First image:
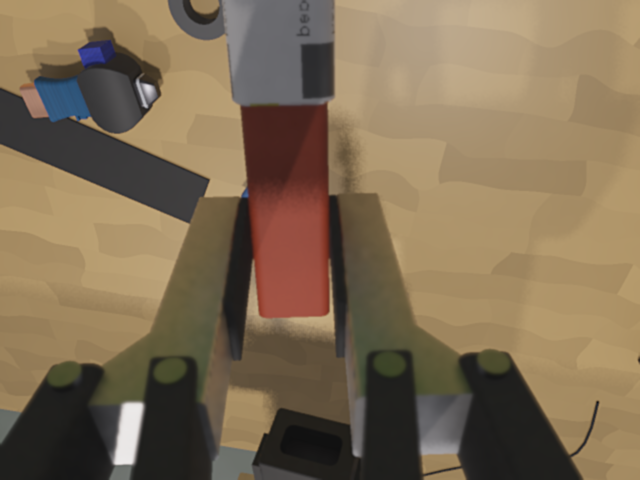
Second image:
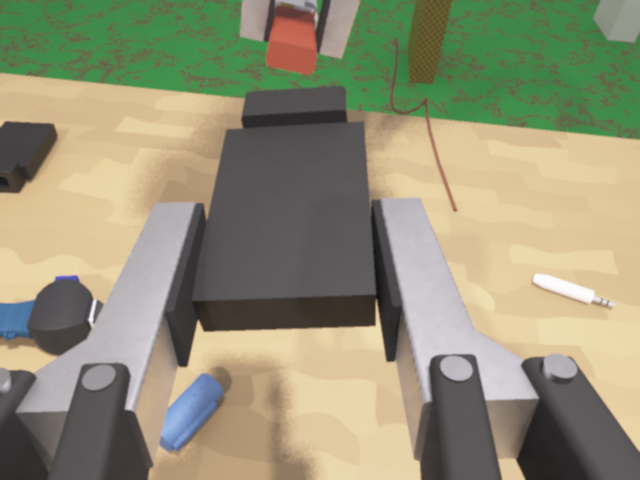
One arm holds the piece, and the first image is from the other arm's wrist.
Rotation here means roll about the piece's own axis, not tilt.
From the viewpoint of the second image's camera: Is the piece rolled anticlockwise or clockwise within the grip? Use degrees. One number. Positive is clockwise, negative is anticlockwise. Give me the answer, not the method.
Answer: -4
